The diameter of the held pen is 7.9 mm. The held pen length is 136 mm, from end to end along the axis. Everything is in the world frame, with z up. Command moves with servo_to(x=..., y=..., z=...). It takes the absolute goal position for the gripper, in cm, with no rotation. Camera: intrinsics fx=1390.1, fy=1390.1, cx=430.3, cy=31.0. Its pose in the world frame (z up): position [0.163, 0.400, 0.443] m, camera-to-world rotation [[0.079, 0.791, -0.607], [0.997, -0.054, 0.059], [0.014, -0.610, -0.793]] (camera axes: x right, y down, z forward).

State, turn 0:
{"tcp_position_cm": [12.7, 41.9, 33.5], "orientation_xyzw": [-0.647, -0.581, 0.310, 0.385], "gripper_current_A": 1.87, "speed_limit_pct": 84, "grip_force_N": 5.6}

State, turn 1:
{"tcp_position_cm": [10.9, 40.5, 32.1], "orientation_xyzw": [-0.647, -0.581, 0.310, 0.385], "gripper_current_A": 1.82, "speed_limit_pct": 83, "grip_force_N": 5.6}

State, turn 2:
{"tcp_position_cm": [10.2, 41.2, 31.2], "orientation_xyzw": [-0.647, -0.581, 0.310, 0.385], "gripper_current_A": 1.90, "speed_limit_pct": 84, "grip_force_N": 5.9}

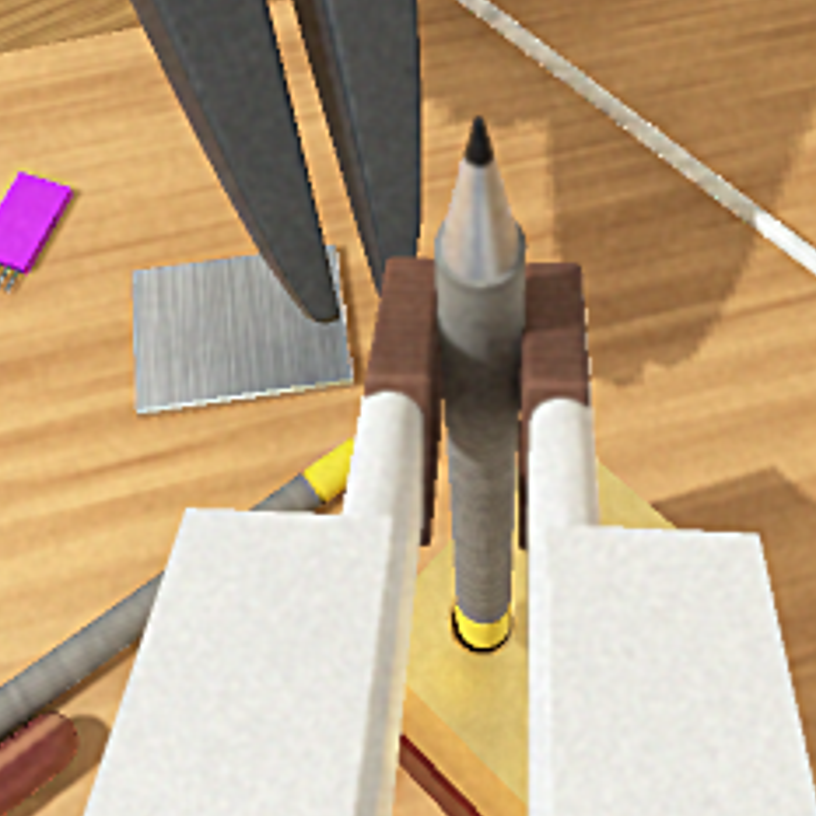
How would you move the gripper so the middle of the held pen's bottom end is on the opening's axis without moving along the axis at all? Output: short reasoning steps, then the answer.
Now at [10.2, 41.2, 31.2]
Move by [-0.3, 0.0, 0.0]
x: 10.2 - 0.3 = 9.9
y: 41.2 + 0.0 = 41.2
z: 31.2 + 0.0 = 31.2
Final answer: servo_to(x=9.9, y=41.2, z=31.2)
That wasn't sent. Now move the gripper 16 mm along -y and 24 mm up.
servo_to(x=10.2, y=39.6, z=33.6)
